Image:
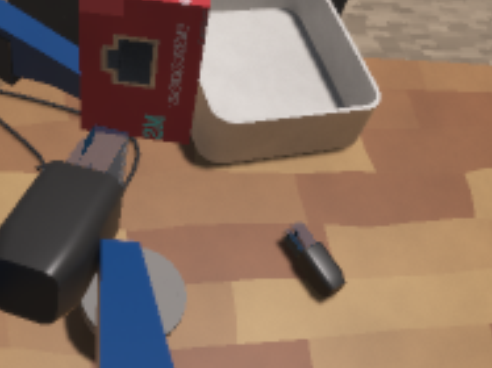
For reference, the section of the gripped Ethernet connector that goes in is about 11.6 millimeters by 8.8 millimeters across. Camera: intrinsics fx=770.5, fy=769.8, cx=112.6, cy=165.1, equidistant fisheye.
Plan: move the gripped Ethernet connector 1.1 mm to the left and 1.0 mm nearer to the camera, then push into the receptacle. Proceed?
Not yet. That move goes the wrong way. Swing the gripped Ethernet connector's back end 12° to the right and 18° further from the camera, pivoting on its tip. Move the gripped Ethernet connector 1.1 mm to the right and 1.0 mm nearer to the camera. Then guide it straight in.
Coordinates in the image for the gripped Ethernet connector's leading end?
(109, 155)
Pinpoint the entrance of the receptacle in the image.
(134, 62)
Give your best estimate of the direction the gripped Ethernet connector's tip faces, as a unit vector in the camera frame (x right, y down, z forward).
[0.31, -0.51, 0.81]
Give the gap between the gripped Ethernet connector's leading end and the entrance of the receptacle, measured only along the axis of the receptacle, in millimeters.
24.0
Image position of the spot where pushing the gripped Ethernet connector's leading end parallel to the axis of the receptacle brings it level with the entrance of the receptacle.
(128, 64)
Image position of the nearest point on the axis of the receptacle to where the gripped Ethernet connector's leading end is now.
(116, 153)
